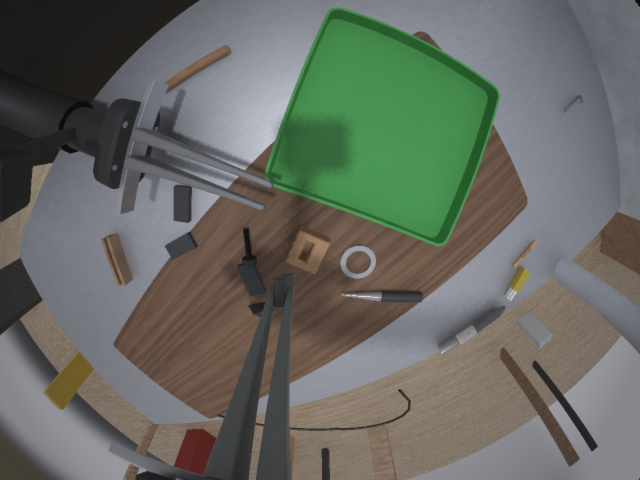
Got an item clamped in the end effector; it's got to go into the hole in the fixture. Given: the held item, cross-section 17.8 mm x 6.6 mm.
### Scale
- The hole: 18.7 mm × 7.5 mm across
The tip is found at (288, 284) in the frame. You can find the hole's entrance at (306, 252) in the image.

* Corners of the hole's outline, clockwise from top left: (306, 241), (314, 245), (305, 262), (298, 259)
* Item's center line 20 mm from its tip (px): (283, 288)
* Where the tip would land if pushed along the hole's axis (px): (293, 261)
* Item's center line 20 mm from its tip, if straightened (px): (285, 299)
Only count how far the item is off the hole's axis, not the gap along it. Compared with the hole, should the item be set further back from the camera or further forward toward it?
Further forward
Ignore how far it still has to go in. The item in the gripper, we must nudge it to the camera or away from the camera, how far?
To the camera, 11.0 mm.
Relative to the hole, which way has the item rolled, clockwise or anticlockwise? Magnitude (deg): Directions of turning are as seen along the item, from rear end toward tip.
23° anticlockwise
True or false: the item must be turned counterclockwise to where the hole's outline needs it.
False
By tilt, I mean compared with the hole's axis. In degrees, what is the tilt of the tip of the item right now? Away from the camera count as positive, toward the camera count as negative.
+21°
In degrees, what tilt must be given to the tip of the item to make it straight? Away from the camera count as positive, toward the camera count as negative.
-21°
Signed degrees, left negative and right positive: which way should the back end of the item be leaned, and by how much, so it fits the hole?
+7°
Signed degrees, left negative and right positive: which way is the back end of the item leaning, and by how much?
-7°
